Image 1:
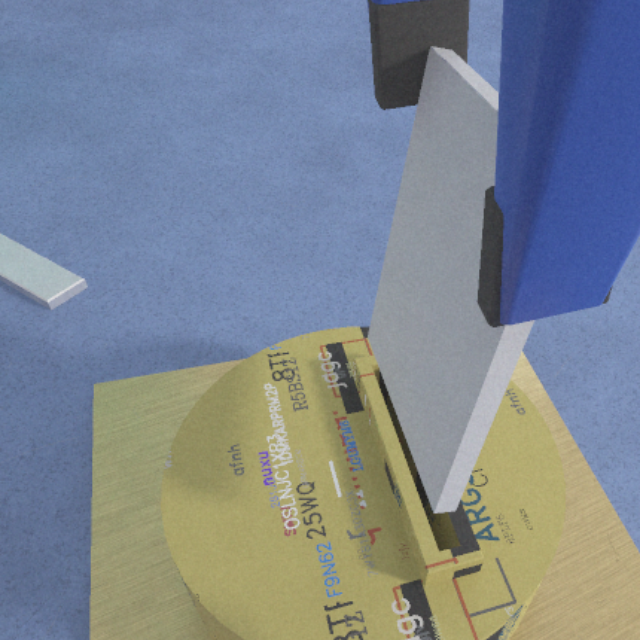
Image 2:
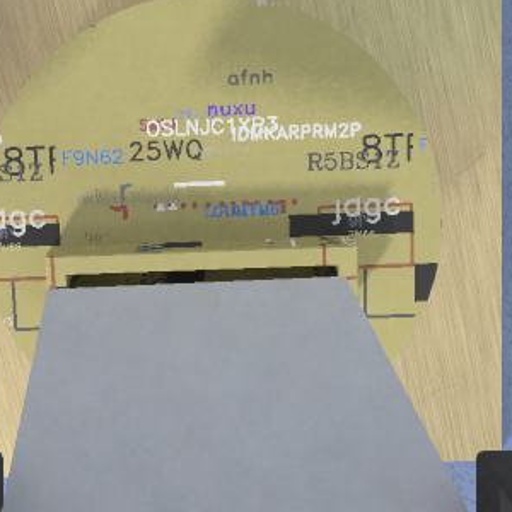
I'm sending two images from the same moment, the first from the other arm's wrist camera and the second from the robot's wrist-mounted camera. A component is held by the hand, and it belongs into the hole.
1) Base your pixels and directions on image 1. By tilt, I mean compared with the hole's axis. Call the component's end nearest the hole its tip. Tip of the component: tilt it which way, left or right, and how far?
8° to the right

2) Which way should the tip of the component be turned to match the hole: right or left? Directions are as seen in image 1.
Right

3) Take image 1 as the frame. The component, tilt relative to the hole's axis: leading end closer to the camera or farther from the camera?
closer

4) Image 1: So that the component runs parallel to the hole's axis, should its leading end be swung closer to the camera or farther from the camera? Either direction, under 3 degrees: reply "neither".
farther

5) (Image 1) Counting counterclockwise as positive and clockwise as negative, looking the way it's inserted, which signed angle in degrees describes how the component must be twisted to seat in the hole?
2°

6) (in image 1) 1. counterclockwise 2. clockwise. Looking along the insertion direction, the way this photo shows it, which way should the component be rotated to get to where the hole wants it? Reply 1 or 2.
1

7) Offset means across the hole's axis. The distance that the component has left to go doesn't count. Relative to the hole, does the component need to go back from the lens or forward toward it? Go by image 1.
Back from the lens, 1.3 mm.

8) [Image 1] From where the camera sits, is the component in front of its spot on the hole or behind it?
in front
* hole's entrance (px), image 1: (411, 446)
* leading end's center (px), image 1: (405, 413)
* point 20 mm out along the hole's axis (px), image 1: (417, 396)
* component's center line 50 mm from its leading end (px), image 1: (460, 225)
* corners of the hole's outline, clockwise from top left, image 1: (371, 365), (389, 362), (460, 545), (439, 551)
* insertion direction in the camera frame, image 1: [-0.08, 0.66, 0.74]
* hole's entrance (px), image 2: (202, 281)
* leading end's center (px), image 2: (199, 293)
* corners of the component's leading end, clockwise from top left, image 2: (47, 288), (345, 275), (343, 297), (48, 311)
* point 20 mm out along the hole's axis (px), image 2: (200, 315)
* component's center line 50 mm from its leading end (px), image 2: (227, 476)
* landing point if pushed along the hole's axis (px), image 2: (200, 270)
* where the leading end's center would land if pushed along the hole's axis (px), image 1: (402, 449)

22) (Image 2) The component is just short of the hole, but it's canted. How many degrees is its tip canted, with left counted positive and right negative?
+6°
